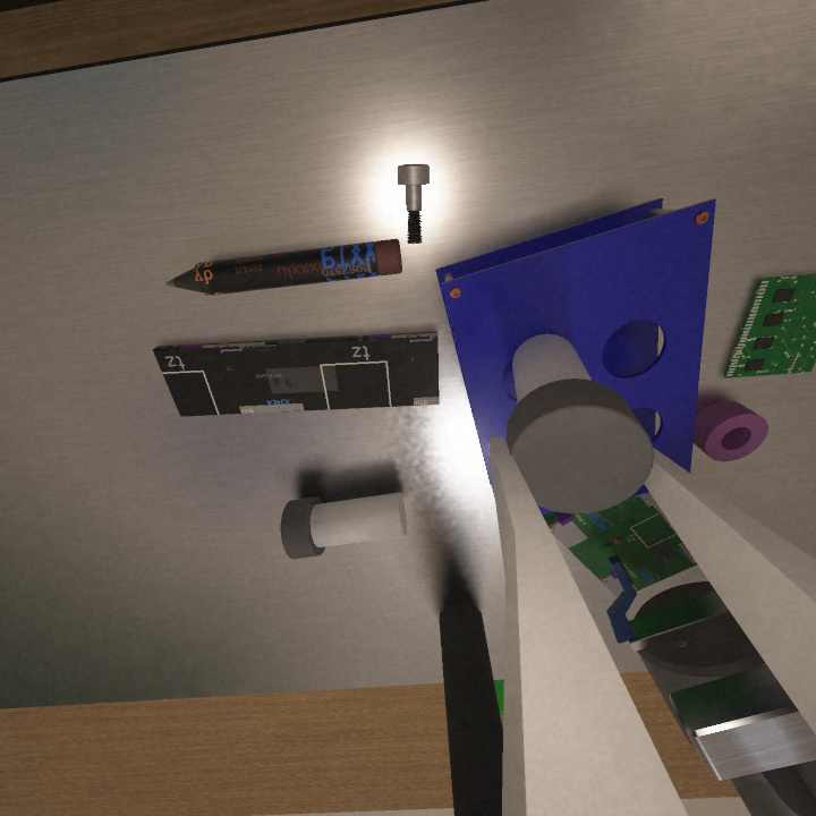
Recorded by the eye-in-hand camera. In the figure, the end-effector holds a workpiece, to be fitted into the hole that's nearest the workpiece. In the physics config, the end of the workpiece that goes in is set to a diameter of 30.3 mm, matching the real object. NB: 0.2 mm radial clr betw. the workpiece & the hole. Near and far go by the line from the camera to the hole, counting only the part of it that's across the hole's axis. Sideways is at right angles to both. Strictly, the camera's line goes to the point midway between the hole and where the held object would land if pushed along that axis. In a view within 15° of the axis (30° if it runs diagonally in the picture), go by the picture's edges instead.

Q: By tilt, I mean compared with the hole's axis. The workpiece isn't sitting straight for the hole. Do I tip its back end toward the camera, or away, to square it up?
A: Away
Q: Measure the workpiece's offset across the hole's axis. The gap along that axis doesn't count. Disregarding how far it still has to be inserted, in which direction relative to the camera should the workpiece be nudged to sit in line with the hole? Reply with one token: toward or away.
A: away
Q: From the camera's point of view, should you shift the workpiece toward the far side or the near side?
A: The far side
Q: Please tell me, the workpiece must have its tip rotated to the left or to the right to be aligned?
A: To the left.
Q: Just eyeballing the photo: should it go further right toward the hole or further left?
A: It should go further left.
